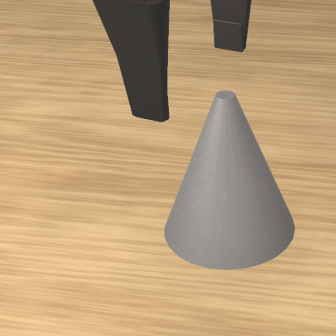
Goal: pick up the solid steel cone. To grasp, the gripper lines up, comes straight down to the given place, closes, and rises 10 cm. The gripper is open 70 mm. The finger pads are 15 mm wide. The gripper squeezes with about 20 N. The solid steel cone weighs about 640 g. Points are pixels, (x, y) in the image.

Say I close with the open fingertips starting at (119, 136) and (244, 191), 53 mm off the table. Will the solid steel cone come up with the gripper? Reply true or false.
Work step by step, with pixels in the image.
Way in: clear.
Between the pads: nothing. They close 14 mm to the side of it.
Answer: false
